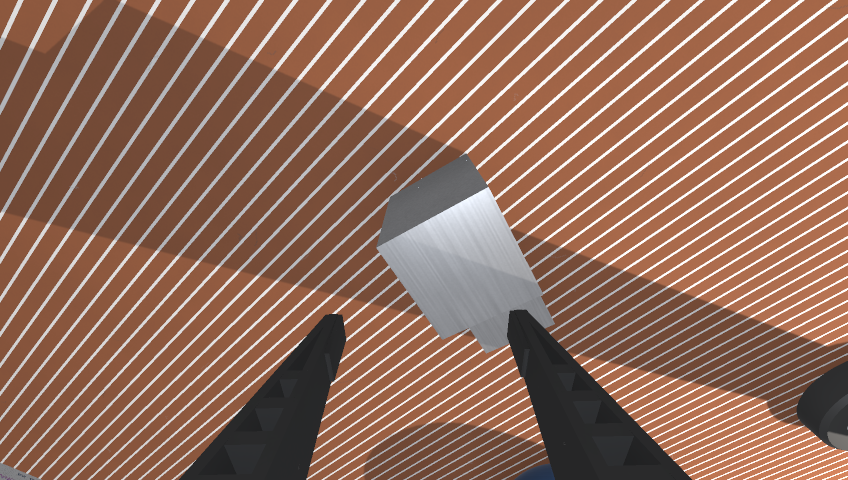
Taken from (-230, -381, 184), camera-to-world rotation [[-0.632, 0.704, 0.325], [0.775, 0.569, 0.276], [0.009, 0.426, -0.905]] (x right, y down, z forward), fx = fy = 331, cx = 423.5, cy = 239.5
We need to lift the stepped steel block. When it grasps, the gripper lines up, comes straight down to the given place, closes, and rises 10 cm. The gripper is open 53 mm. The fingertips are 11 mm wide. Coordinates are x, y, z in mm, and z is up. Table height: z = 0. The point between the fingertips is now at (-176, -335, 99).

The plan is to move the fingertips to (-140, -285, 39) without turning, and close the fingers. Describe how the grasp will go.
The fingers miss it, and close on air.

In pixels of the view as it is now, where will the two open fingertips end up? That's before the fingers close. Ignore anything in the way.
(407, 340) and (500, 337)

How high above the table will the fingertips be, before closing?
39 mm

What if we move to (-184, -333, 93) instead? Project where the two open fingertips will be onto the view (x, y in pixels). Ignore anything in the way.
(367, 303) and (525, 299)

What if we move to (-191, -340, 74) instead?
(369, 251) and (510, 248)

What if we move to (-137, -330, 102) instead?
(295, 406) and (443, 403)

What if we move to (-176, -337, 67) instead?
(357, 274) and (486, 271)

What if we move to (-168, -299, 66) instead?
(416, 331) and (534, 328)

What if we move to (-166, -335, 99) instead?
(327, 346) and (485, 342)

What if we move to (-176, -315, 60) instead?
(400, 291) and (518, 288)

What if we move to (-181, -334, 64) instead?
(371, 267) and (499, 264)
